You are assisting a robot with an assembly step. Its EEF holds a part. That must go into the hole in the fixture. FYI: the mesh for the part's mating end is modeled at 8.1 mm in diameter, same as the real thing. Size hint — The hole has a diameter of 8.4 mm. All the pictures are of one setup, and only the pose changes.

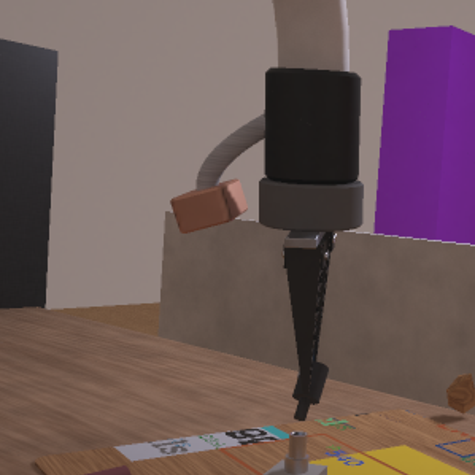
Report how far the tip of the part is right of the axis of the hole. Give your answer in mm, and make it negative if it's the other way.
-0.2
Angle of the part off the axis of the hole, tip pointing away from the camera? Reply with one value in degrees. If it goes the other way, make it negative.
-32

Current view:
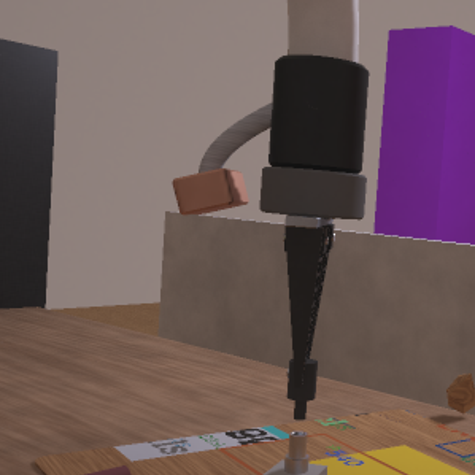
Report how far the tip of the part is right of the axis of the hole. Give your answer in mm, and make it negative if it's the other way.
0.0

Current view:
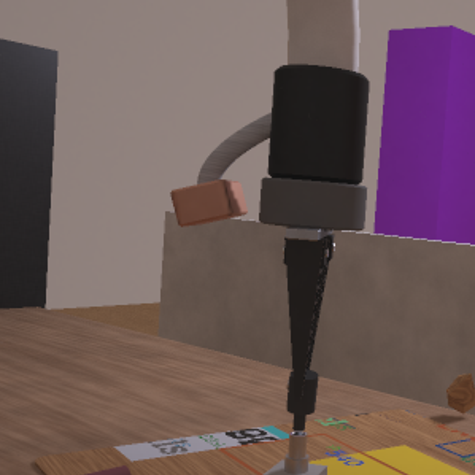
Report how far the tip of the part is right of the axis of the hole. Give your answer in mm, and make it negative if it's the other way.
-0.2

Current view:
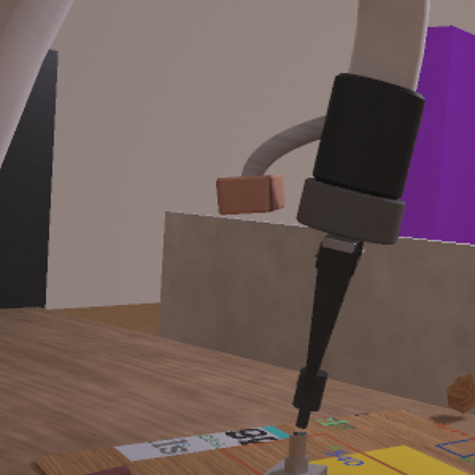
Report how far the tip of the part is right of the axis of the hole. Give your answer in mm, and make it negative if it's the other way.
+1.4

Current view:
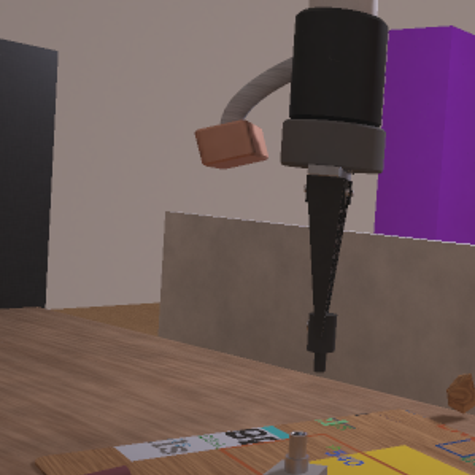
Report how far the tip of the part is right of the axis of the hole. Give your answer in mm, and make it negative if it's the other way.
+10.9

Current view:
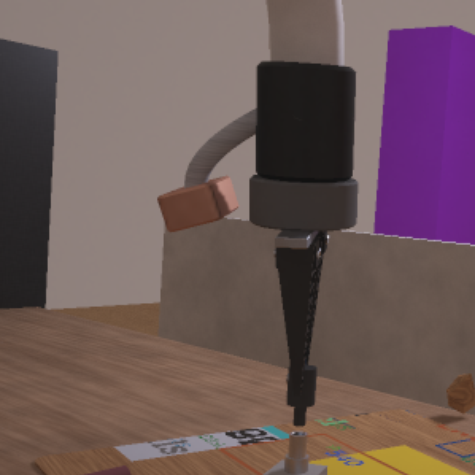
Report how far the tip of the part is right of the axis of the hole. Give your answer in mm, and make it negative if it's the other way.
0.0

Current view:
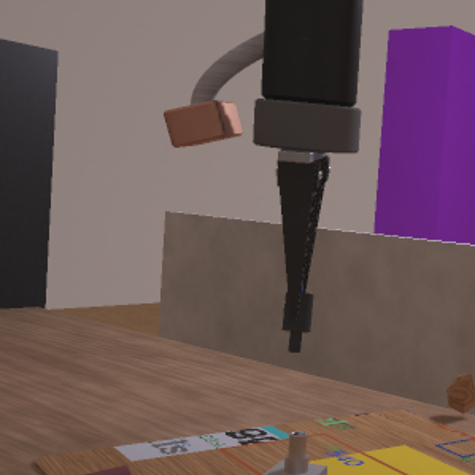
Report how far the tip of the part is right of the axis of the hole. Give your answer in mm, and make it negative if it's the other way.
-6.6
